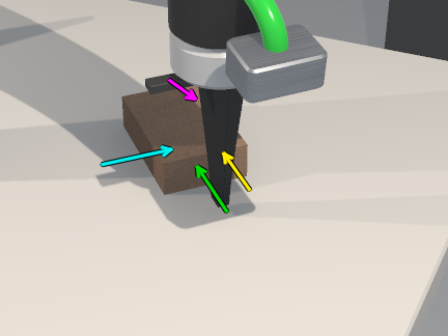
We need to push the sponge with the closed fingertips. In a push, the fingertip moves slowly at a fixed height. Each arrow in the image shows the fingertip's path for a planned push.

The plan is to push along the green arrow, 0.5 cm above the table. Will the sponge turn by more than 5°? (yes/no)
no
